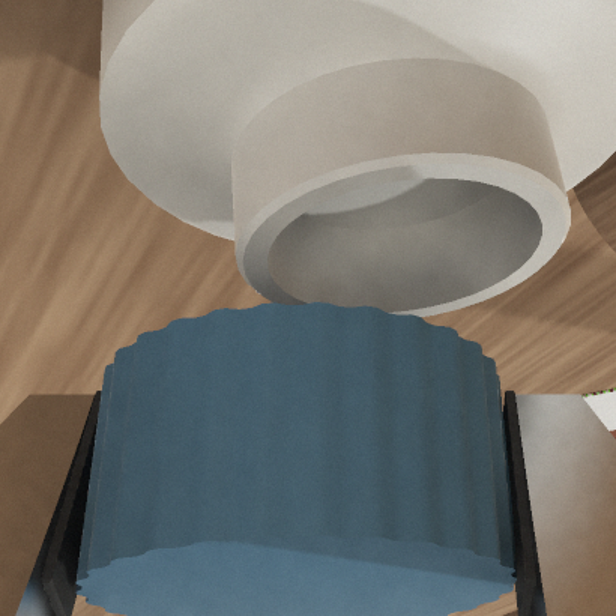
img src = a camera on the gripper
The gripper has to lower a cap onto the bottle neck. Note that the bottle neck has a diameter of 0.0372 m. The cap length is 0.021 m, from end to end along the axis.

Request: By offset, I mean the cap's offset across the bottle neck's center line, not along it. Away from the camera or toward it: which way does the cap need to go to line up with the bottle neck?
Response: toward

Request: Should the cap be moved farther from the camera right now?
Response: No

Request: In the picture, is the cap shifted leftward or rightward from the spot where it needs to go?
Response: It's shifted leftward.

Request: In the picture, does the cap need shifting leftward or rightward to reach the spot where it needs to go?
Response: It needs shifting rightward.

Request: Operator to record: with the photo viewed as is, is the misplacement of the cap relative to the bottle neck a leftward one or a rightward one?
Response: Leftward

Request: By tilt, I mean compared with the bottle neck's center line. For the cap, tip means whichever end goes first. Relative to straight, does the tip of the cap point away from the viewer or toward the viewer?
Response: away

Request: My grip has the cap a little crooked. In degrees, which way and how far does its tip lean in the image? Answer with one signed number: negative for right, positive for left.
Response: -5°

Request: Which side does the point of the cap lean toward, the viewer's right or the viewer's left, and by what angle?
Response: The viewer's right, 5°
